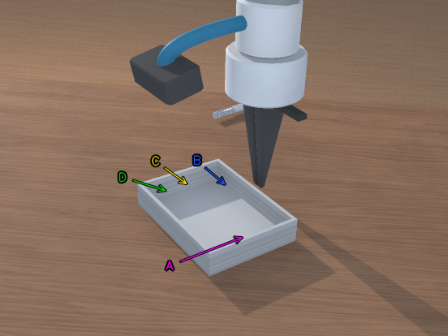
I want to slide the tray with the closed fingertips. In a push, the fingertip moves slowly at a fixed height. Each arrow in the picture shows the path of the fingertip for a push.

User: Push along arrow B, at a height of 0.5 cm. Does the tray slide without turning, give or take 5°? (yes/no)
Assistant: no
